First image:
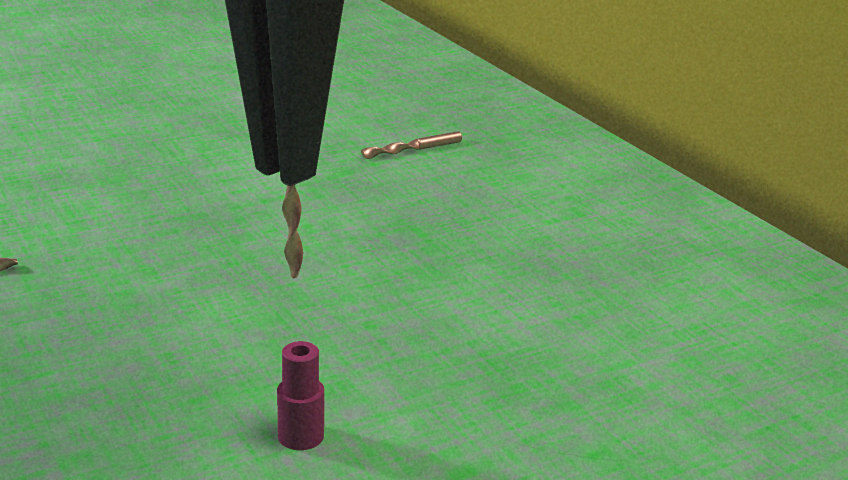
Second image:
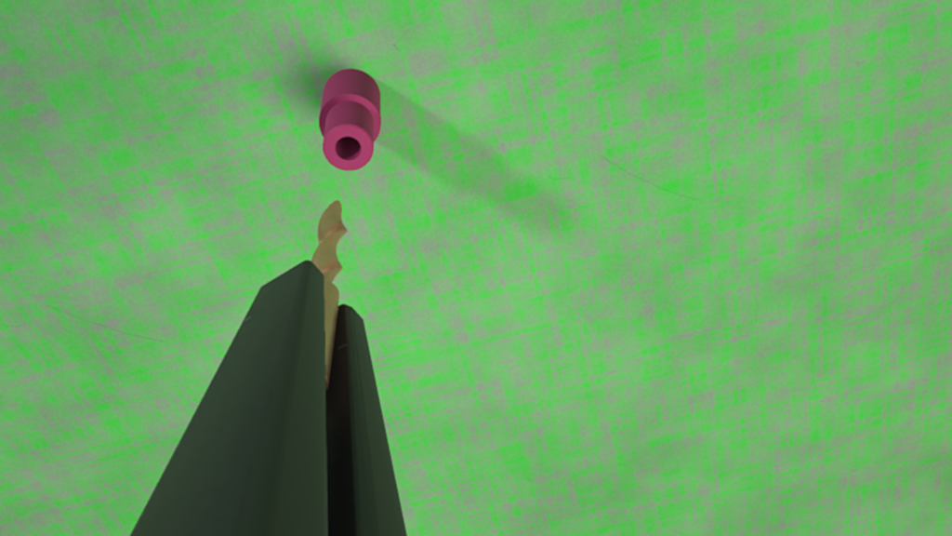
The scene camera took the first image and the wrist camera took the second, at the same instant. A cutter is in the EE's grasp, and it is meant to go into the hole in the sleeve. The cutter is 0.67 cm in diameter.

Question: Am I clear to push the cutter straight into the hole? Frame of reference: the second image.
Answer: No. Tilt the cutter's tail end 2° away from the viewer, pivoting on its leading end. Move the cutter 1.9 mm to the right and 1.6 mm toward the viewer. Then slide it straight in.
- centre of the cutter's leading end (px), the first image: (294, 274)
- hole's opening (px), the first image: (300, 350)
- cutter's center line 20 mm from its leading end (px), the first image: (292, 222)
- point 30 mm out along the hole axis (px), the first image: (299, 279)
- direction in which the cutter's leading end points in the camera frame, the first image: [-0.01, 0.90, 0.43]
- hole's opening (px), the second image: (348, 148)
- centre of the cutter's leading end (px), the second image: (335, 212)
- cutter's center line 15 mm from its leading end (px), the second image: (330, 243)
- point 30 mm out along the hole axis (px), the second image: (344, 200)
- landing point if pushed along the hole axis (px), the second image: (340, 153)
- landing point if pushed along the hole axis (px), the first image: (295, 353)
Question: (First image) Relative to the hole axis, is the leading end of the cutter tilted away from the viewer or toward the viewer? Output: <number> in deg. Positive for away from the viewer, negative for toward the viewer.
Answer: -2
